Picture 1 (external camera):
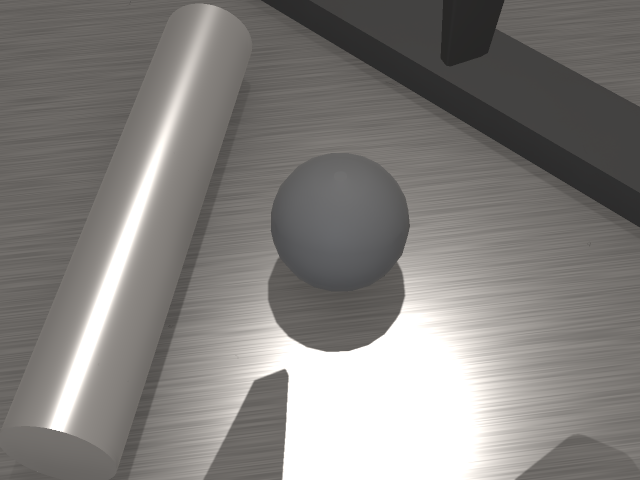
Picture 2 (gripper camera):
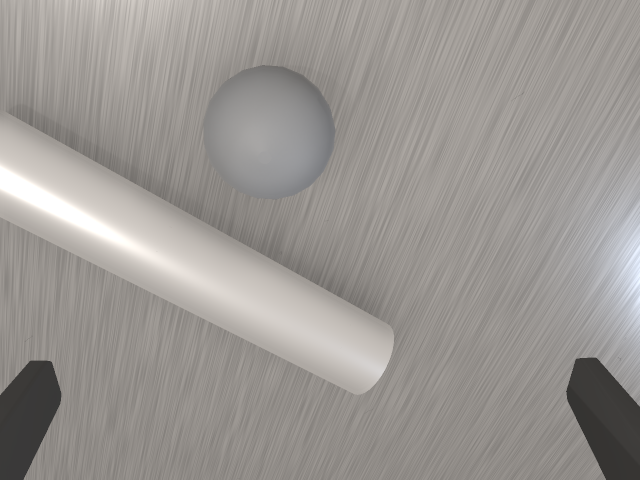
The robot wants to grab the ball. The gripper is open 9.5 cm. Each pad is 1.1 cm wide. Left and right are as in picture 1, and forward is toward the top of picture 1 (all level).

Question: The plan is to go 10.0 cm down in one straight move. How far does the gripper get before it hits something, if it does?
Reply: All the way
